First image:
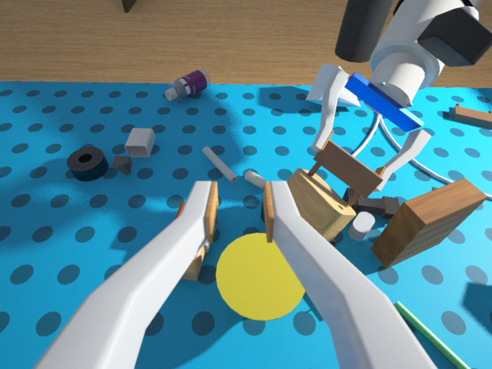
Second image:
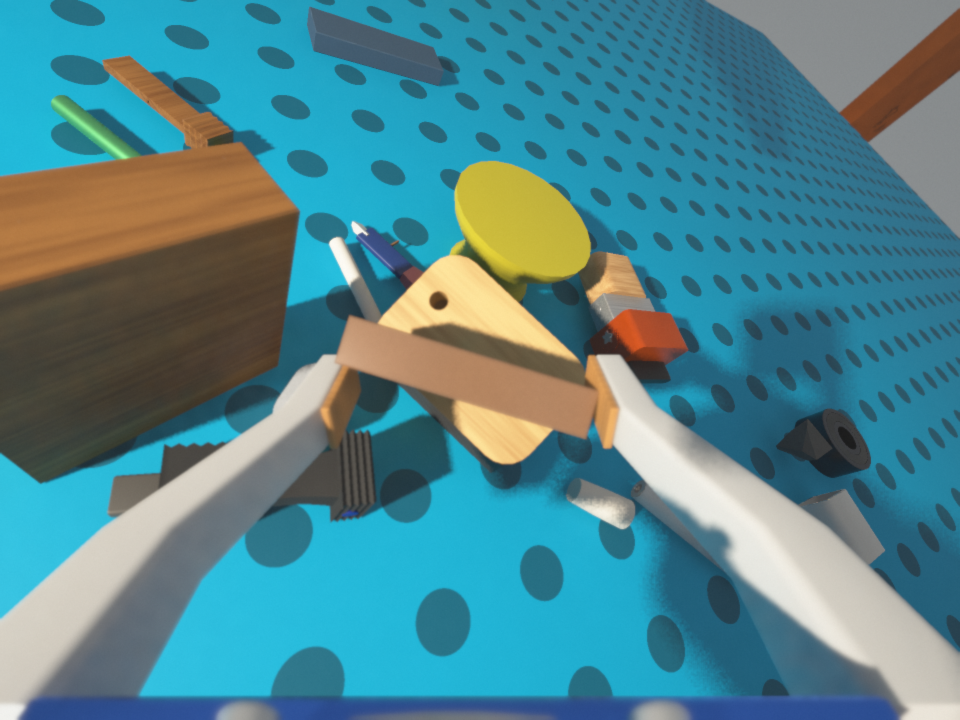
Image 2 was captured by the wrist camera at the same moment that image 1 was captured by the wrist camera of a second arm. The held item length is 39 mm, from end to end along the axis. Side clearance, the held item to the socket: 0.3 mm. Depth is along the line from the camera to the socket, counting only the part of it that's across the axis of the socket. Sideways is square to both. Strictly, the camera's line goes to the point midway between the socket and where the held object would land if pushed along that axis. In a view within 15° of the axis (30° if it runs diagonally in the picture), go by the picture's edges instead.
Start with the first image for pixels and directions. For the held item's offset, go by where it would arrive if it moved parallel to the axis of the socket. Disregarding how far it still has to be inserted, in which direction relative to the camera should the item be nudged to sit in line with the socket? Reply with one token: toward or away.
toward
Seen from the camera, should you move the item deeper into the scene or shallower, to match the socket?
Shallower
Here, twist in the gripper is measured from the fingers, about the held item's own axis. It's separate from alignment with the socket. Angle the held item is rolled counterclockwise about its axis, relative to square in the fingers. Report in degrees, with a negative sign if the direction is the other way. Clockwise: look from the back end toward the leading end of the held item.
-17
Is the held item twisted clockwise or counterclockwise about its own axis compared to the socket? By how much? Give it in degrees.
27° counterclockwise
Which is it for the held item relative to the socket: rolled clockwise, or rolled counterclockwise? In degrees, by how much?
27° counterclockwise
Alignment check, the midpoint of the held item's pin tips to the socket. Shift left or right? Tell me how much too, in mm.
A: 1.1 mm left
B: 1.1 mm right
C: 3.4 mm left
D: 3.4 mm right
C
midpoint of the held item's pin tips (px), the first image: (329, 189)
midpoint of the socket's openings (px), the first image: (323, 190)
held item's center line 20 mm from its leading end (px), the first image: (342, 174)
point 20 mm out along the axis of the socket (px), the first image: (337, 174)
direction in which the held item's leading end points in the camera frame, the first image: [-0.53, 0.76, 0.38]
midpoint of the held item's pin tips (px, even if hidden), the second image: (469, 377)
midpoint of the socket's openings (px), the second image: (490, 350)
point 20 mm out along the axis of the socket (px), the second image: (492, 344)
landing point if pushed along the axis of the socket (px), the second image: (469, 377)
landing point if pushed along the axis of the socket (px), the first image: (328, 190)
